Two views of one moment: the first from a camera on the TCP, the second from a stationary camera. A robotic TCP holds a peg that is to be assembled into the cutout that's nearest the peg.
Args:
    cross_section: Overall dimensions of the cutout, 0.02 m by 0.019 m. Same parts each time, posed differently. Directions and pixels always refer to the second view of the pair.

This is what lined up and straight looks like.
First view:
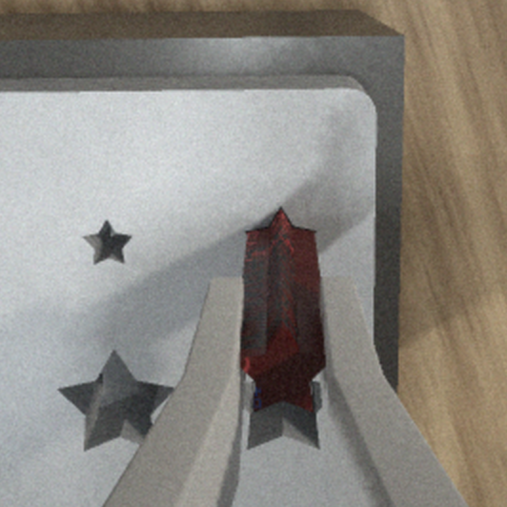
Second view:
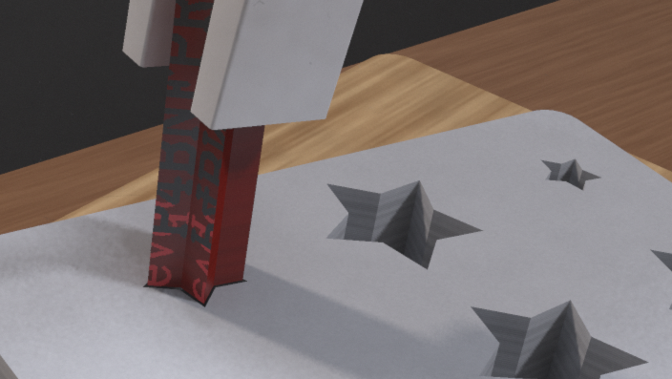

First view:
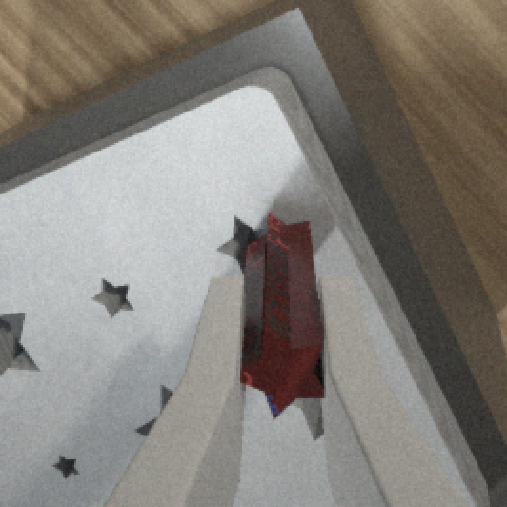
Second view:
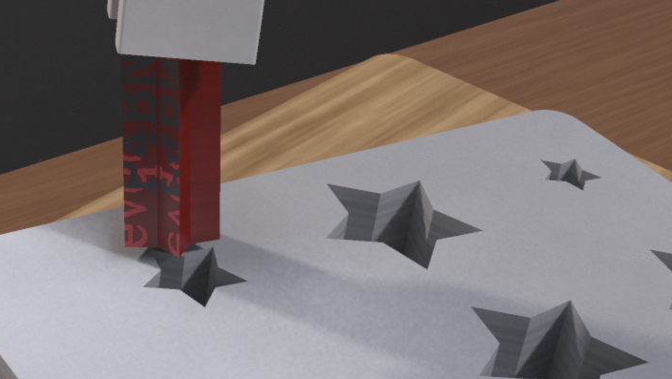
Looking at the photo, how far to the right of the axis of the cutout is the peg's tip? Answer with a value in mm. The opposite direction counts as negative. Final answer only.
-5
